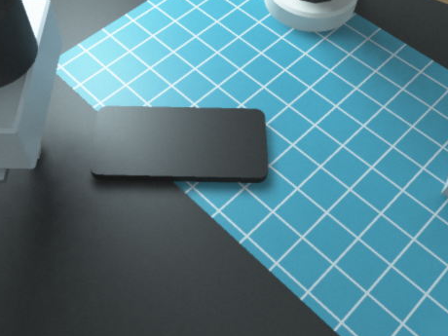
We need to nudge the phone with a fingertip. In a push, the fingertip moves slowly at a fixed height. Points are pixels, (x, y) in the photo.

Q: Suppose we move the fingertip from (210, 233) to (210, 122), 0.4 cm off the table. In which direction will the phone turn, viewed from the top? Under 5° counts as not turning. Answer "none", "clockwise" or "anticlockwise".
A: anticlockwise
